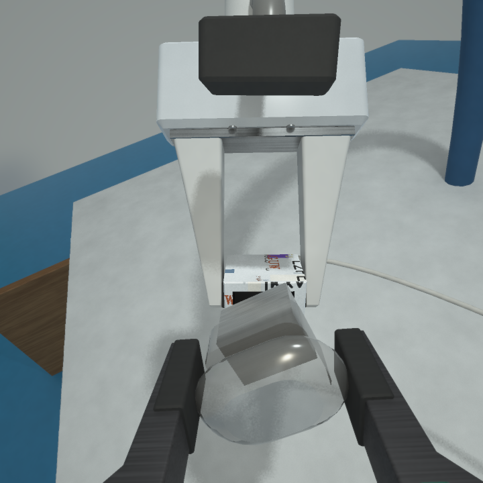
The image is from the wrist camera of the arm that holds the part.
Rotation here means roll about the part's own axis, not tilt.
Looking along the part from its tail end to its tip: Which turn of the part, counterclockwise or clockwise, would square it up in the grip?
clockwise

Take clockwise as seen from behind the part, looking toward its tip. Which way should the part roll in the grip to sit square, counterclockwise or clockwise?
clockwise

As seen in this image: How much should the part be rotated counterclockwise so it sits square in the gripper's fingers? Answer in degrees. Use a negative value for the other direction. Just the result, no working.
-22

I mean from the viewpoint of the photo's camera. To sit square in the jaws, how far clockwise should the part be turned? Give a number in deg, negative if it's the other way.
22
